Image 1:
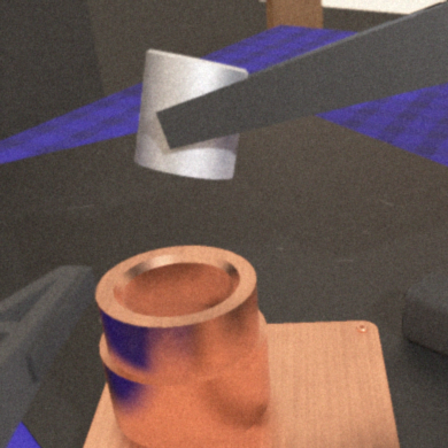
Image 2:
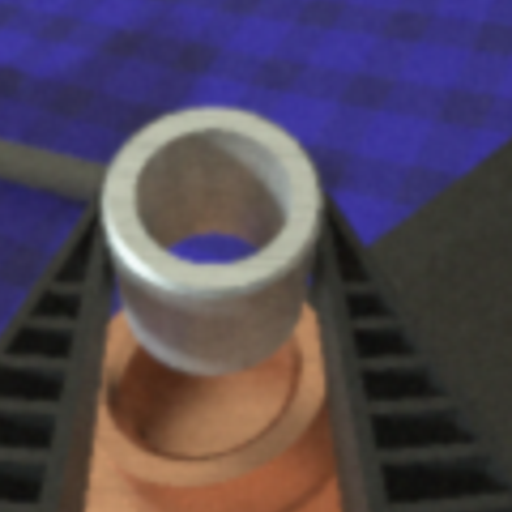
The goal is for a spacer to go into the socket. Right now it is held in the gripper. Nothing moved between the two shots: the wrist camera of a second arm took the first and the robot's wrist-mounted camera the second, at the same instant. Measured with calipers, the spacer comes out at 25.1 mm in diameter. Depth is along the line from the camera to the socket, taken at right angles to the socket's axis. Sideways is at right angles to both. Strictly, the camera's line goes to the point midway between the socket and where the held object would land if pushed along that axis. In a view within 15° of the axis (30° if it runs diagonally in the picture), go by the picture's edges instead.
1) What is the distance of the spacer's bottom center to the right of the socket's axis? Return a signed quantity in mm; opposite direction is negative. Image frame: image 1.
6
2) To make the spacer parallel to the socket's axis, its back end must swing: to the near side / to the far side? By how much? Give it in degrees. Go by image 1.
13 deg to the near side
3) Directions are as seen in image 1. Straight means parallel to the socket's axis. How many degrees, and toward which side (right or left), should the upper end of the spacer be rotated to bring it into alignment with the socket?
14° to the left
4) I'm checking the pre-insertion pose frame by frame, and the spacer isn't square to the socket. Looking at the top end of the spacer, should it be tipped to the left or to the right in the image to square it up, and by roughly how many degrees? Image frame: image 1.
To the left, about 14°
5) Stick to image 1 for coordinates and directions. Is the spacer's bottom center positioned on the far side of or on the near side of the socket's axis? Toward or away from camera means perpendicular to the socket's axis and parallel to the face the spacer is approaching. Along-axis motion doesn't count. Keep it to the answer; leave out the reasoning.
far side
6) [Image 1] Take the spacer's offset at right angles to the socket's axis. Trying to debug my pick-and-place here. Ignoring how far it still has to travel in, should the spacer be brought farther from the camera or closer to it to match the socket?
Closer
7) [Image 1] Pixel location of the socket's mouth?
(177, 282)
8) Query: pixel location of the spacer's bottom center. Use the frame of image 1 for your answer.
(184, 168)
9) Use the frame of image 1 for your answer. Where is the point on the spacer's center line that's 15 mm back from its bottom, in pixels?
(192, 111)
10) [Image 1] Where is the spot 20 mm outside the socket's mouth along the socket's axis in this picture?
(168, 216)
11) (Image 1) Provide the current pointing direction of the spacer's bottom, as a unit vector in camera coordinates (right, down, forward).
[-0.20, 0.95, 0.25]
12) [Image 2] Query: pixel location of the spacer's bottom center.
(213, 290)
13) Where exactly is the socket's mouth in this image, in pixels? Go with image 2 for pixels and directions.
(201, 372)
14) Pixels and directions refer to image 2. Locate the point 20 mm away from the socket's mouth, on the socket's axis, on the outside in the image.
(166, 306)
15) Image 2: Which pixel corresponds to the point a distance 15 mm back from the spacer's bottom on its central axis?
(213, 243)
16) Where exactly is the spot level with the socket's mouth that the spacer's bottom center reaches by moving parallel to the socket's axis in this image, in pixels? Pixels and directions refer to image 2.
(259, 390)
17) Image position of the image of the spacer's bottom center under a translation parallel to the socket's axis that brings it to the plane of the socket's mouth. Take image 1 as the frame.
(196, 264)
